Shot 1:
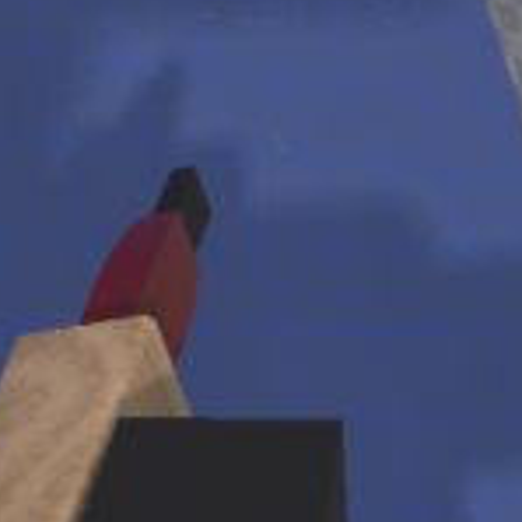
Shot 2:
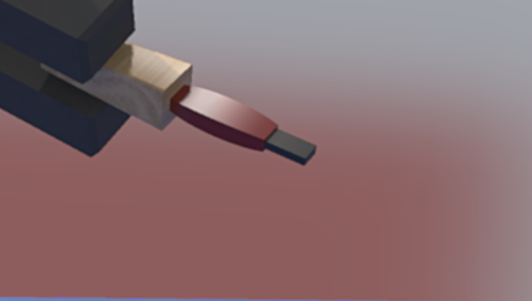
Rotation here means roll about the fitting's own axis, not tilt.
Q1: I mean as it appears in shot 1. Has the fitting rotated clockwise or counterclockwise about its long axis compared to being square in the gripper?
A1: counterclockwise
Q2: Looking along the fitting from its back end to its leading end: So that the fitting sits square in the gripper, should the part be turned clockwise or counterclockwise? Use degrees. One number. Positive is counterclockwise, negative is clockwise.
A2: -13
